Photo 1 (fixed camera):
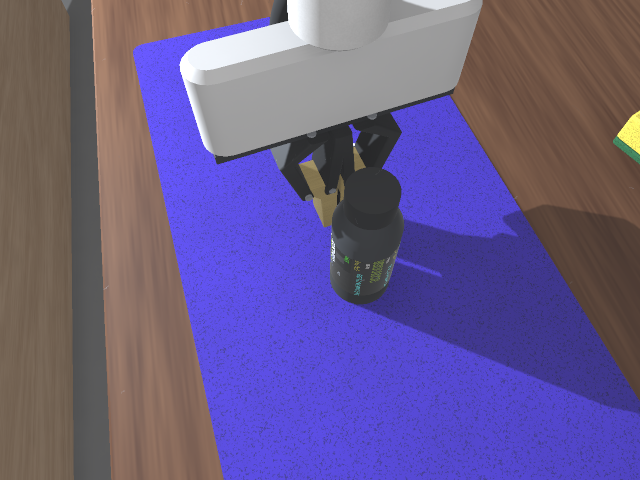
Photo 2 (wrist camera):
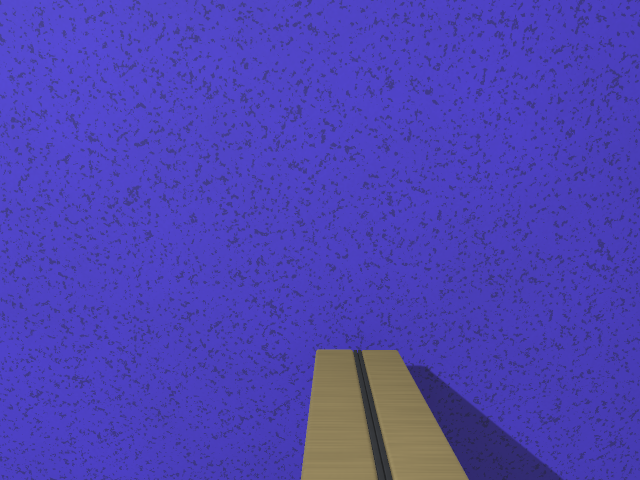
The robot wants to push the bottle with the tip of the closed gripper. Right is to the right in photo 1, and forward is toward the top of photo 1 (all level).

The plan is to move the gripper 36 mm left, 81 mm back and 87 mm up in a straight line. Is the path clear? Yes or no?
No
